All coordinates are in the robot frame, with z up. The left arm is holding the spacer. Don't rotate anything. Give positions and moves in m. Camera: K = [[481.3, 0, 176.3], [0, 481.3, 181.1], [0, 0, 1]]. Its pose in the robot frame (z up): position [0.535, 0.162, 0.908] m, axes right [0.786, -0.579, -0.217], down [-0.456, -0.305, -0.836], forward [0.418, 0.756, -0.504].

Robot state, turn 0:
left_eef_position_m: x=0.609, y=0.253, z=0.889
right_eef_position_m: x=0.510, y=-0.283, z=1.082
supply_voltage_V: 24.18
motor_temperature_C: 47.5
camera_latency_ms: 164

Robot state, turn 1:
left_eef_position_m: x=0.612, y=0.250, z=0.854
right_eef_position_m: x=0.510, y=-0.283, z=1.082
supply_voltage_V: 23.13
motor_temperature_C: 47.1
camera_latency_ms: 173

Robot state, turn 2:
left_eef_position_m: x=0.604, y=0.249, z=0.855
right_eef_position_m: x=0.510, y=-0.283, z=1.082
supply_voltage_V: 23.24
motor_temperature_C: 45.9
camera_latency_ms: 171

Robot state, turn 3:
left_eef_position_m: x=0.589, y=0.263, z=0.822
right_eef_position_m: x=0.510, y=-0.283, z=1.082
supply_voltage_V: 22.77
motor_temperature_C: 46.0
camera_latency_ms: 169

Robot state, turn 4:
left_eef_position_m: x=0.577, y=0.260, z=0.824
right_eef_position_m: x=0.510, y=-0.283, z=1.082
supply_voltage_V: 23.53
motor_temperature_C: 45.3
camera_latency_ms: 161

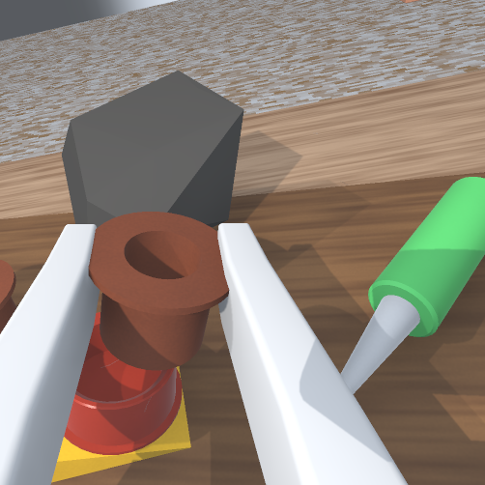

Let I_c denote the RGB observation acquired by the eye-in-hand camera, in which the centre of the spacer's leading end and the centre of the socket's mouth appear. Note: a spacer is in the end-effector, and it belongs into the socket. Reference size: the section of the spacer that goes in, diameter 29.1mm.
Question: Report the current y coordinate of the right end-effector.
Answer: -0.283 m
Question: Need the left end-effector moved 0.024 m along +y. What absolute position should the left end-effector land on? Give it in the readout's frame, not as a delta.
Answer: x=0.577, y=0.284, z=0.824
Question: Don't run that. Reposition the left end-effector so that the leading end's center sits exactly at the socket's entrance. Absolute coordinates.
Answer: x=0.566, y=0.268, z=0.816
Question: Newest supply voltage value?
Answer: 23.53 V
